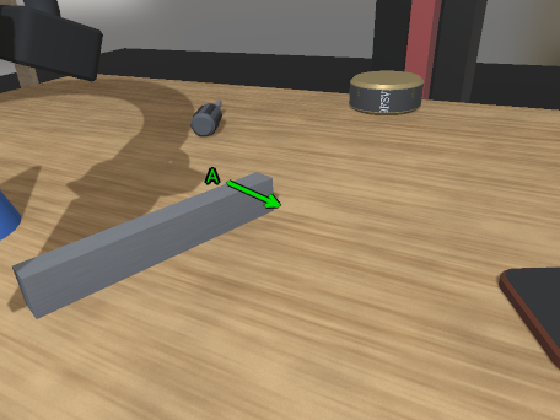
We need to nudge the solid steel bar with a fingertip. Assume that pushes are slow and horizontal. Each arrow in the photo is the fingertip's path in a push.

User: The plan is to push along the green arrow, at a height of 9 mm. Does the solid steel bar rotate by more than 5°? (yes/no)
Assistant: yes
